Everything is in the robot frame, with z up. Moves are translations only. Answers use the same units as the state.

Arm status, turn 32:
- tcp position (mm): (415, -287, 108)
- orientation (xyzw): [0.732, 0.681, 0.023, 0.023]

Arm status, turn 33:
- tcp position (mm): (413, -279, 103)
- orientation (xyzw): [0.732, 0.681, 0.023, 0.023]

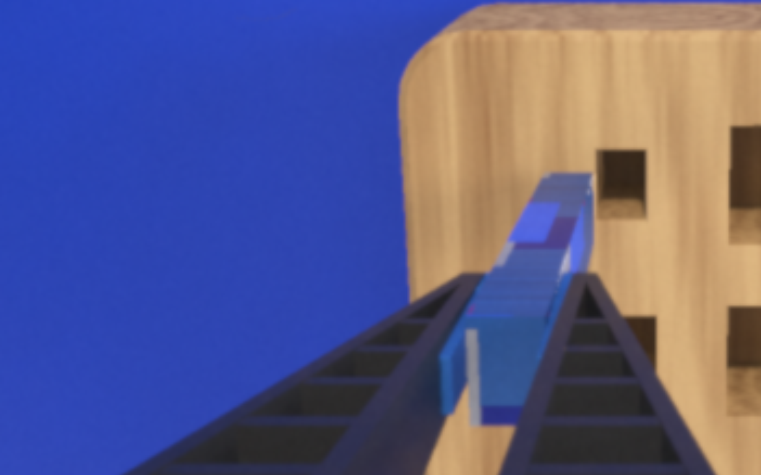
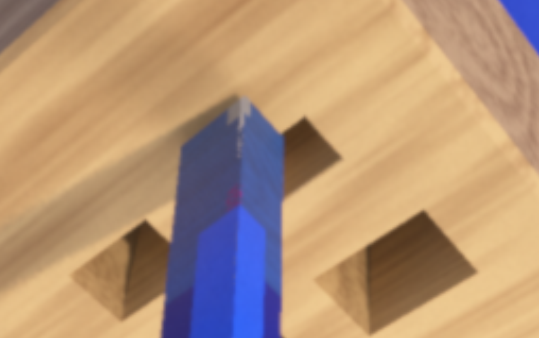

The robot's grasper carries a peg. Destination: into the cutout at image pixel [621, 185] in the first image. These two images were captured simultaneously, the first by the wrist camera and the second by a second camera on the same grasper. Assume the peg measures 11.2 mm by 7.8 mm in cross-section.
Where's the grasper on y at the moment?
-279
